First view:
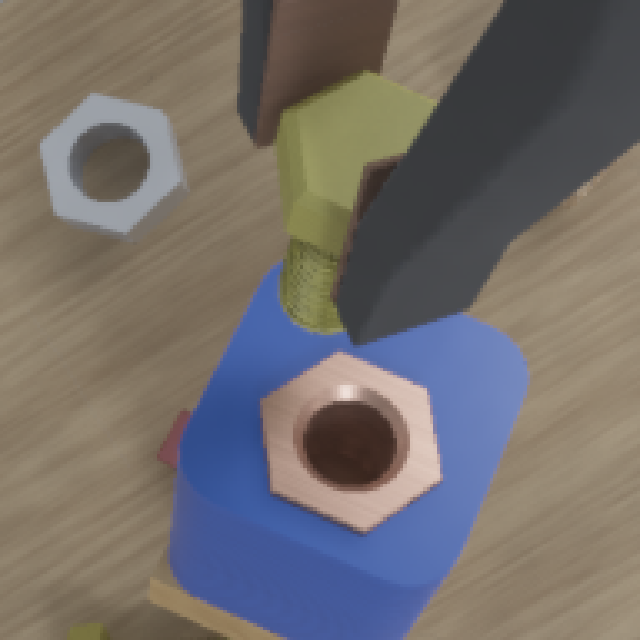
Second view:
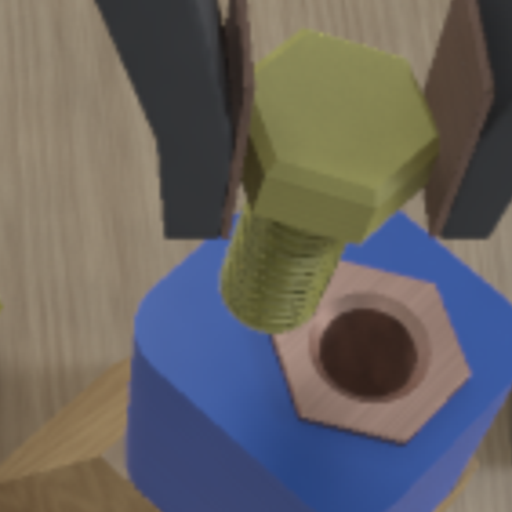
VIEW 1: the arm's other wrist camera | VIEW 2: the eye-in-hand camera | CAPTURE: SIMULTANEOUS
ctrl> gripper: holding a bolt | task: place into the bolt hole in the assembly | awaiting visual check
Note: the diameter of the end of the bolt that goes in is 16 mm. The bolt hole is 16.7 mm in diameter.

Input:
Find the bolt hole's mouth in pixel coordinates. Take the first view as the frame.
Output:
(351, 438)
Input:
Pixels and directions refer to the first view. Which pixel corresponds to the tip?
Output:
(322, 293)
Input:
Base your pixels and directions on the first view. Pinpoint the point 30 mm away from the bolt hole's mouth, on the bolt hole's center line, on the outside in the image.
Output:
(379, 361)
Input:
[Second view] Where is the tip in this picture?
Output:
(268, 290)
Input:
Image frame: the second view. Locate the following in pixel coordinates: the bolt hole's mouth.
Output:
(370, 346)
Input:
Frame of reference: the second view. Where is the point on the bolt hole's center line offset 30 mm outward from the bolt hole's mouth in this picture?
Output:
(404, 255)
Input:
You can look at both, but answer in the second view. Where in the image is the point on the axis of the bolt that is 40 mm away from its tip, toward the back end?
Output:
(327, 142)
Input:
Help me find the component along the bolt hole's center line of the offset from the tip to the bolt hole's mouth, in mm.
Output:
19.5 mm
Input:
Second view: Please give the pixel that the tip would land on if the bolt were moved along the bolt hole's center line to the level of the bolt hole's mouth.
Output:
(255, 348)
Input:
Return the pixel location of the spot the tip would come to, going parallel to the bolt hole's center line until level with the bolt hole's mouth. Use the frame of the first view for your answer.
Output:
(308, 346)
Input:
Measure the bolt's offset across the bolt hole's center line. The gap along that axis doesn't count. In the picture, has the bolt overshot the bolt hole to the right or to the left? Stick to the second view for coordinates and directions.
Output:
It has overshot to the left.
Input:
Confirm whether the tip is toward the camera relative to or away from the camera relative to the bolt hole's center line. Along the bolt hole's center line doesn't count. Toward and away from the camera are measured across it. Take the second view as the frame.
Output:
Toward
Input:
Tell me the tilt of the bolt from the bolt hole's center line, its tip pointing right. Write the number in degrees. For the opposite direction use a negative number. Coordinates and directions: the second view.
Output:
-5
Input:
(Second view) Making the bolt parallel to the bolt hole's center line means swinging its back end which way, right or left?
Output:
Left
